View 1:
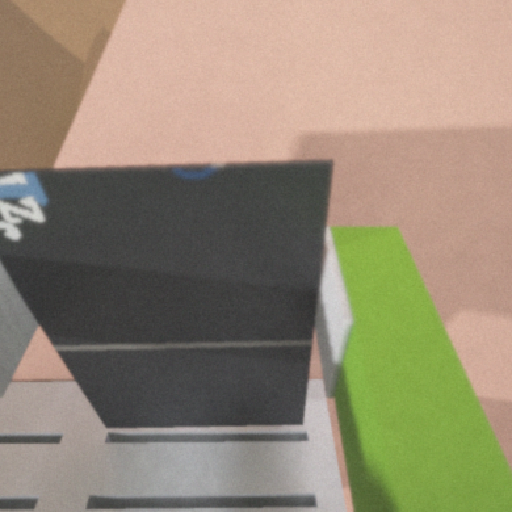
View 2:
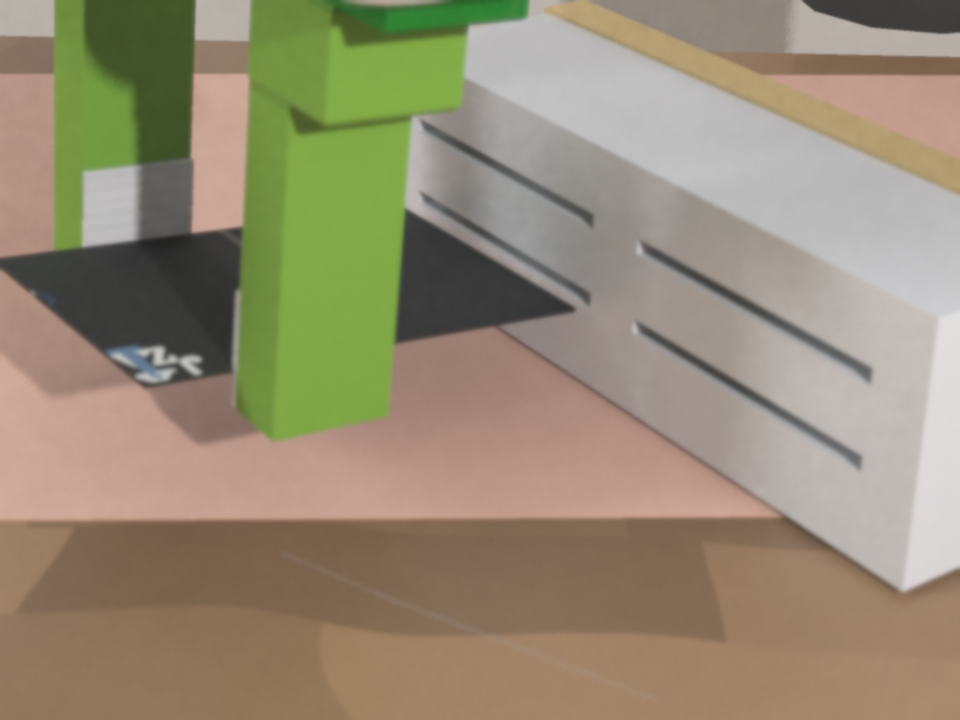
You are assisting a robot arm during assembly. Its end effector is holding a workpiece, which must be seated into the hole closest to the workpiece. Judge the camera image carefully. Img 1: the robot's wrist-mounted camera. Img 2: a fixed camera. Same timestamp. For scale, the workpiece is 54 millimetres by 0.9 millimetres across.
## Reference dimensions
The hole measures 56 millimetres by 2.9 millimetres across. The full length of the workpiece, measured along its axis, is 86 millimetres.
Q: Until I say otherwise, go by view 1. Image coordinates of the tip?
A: [204, 425]
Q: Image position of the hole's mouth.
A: [207, 436]
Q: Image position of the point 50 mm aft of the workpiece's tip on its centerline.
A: [176, 319]
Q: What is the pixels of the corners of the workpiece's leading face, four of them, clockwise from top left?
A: [112, 425], [297, 422], [298, 425], [111, 429]
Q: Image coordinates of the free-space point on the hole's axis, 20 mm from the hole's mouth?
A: [202, 393]
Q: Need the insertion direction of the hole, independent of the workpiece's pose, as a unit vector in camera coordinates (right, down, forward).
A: [0.00, 0.86, 0.52]
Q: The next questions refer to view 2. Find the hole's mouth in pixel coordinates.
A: [499, 245]
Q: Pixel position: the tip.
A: [485, 256]
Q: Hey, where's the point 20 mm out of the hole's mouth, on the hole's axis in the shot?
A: [410, 270]
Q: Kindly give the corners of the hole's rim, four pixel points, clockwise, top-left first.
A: [418, 189], [590, 292], [590, 307], [418, 203]
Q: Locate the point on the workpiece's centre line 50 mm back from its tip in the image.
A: [255, 291]
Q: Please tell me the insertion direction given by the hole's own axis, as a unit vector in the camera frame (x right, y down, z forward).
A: [0.82, -0.26, 0.51]
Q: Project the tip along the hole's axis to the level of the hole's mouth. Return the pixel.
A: [501, 251]
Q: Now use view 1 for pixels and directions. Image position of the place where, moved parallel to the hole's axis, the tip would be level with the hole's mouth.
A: [205, 433]
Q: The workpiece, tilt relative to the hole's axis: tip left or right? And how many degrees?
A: Right, 4°
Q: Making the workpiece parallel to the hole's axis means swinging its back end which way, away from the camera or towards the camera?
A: Away
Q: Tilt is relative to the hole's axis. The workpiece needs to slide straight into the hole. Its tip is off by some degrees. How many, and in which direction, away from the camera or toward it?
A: 7 degrees, away from the camera.
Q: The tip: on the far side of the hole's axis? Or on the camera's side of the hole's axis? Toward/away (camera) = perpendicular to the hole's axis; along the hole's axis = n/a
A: Far side
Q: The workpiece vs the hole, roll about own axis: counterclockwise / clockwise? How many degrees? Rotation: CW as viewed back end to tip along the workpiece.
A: 0°
